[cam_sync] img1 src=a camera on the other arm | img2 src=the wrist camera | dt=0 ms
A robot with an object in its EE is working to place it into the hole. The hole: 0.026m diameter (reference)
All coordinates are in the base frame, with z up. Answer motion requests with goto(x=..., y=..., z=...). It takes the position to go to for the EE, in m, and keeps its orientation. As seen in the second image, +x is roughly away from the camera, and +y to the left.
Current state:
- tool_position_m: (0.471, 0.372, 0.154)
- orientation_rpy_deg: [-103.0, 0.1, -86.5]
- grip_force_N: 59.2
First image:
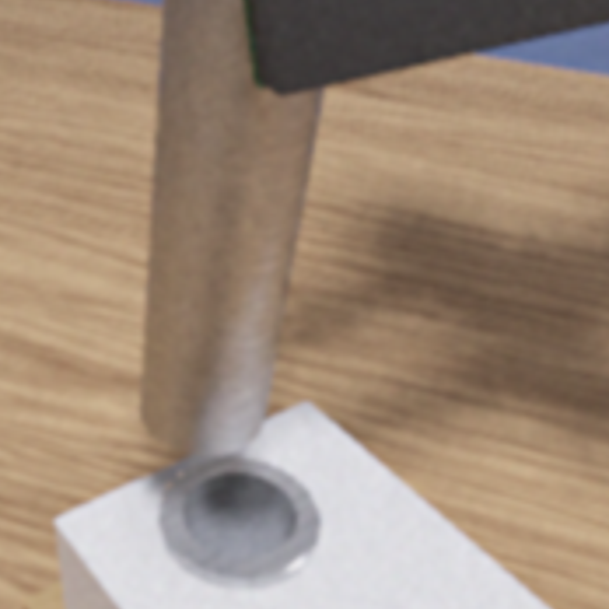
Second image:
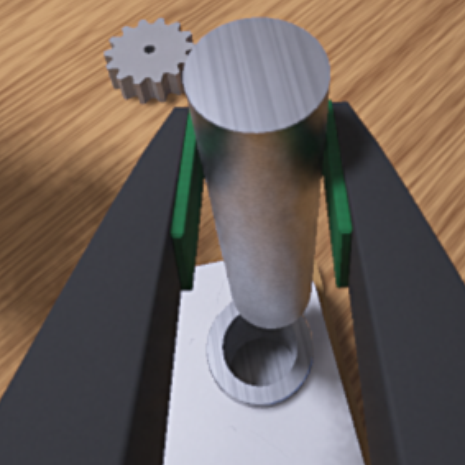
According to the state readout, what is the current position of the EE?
(0.471, 0.372, 0.154)
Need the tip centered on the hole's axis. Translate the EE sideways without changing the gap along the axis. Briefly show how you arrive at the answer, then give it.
Now at (0.471, 0.372, 0.154)
Move by (-0.009, 0.004, 0.000)
x: 0.471 - 0.009 = 0.462
y: 0.372 + 0.004 = 0.376
z: 0.154 + 0.000 = 0.154
Answer: goto(x=0.462, y=0.376, z=0.154)
